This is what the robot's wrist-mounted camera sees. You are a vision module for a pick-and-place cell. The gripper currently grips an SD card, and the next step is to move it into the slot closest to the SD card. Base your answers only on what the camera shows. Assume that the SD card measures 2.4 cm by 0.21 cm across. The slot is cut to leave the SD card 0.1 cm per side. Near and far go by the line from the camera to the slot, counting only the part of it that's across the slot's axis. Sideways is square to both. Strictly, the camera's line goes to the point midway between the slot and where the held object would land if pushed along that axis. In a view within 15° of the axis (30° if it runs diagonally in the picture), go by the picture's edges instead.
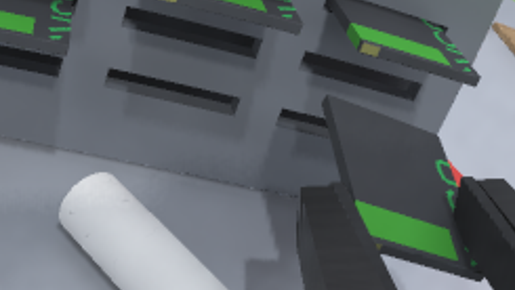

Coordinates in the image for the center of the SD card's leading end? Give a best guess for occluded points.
(381, 118)

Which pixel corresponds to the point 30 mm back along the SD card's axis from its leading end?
(423, 251)

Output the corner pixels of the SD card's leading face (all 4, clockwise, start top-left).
(326, 93), (438, 134), (431, 142), (320, 102)

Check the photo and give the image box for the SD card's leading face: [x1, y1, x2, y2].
[320, 93, 438, 142]

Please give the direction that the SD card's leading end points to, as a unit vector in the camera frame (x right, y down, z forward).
[0.05, -0.72, 0.69]

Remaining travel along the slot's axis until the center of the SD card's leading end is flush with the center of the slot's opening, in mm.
18.5 mm

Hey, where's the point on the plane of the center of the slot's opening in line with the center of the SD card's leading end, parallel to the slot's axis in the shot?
(353, 69)

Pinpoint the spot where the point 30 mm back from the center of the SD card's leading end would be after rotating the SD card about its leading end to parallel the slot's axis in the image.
(440, 226)

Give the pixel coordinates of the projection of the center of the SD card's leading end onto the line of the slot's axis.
(390, 126)

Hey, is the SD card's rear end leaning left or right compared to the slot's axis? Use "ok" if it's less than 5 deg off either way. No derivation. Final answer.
left

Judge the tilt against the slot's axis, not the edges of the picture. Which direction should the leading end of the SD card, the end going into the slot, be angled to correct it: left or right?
left

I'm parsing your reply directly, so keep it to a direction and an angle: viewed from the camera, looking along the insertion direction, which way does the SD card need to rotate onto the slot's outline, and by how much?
counterclockwise 5.6°

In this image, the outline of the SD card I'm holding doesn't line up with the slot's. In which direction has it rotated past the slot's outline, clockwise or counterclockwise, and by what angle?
Clockwise, 5.6°.

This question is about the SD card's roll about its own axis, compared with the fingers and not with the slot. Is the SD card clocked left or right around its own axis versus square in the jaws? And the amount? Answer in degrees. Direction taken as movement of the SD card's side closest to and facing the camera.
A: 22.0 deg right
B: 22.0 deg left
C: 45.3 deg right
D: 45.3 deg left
A

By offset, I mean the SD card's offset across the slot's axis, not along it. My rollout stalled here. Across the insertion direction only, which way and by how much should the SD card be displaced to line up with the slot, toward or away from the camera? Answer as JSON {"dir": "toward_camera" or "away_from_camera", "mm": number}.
{"dir": "away_from_camera", "mm": 2.4}

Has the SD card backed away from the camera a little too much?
No

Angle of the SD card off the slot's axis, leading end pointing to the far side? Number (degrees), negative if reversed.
-6.6
